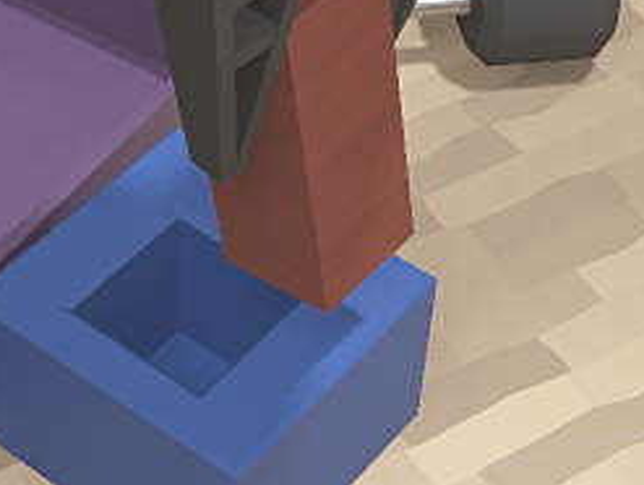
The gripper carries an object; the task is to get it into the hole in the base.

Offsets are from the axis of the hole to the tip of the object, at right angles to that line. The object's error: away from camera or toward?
Toward the camera.

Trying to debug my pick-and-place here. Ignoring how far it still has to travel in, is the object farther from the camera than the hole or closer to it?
Closer

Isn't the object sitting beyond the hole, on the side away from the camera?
No

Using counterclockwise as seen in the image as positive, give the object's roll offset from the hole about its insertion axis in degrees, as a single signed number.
-3

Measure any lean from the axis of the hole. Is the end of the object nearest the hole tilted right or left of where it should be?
right

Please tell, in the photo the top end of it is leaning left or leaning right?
left

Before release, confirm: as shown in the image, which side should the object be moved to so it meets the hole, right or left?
Left

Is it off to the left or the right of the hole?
right

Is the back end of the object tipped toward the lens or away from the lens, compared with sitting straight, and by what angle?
Away from the lens, 3°

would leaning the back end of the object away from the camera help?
no

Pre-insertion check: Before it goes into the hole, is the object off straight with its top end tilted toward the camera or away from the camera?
Its top end is tilted 3° away from the camera.
